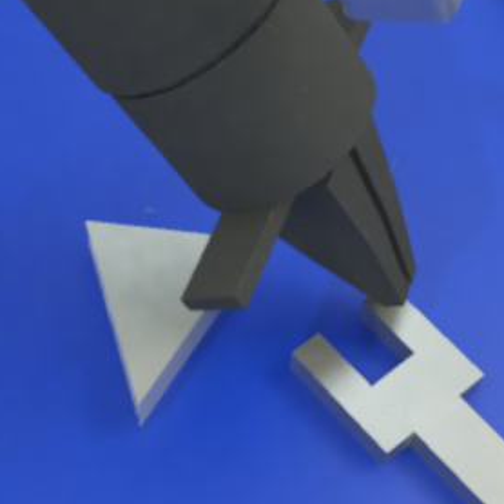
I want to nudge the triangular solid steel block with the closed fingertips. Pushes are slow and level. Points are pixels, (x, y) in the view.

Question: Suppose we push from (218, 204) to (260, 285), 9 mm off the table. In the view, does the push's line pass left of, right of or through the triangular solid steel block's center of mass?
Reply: Right of it

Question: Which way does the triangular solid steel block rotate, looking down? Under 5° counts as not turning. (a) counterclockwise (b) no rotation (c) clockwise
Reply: c
